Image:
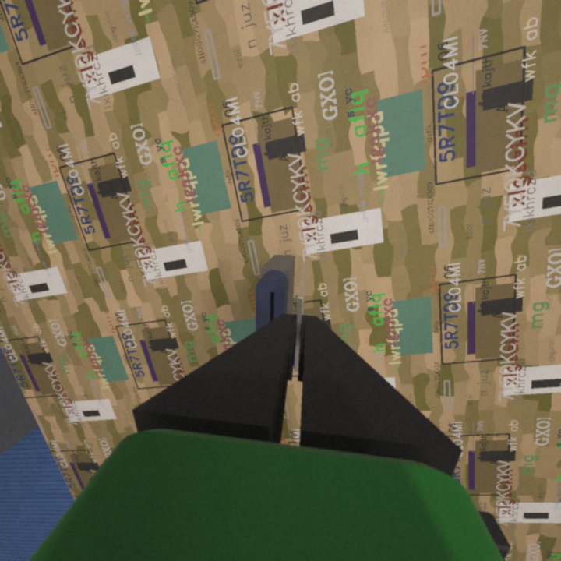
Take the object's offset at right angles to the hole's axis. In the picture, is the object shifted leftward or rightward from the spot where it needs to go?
It's shifted rightward.
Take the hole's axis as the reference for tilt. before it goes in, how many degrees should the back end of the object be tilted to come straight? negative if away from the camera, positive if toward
+5.4°
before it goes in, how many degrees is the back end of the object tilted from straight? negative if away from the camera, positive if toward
-5.4°
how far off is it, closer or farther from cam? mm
closer, 33 mm
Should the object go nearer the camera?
No
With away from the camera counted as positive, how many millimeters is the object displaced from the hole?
-33 mm
